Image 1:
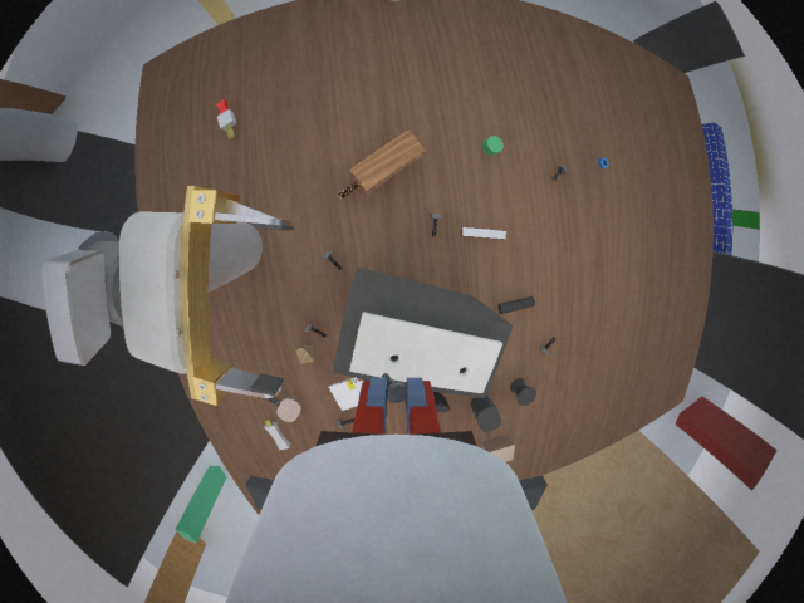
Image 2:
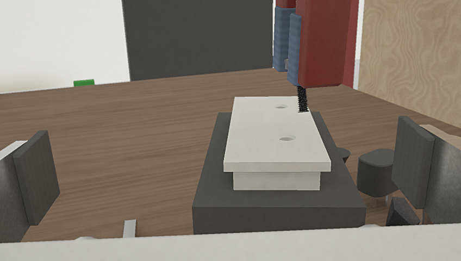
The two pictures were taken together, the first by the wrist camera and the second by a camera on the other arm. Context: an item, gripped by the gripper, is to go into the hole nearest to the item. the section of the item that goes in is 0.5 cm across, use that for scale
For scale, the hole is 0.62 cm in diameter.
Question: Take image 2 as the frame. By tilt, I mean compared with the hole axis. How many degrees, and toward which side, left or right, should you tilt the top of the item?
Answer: 6.1 degrees, right

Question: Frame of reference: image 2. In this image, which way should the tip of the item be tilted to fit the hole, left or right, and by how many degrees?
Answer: Left, 6.1 degrees

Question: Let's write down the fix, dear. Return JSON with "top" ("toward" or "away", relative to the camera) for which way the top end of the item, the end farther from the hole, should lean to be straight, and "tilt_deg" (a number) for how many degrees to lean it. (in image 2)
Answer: {"top": "toward", "tilt_deg": 14.6}

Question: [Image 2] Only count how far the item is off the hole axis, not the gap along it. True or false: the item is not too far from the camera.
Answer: True

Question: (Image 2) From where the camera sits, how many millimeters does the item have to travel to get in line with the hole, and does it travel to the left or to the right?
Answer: 7 mm, to the left

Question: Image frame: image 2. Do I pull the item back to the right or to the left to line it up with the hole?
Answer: left

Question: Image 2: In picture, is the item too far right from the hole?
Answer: Yes
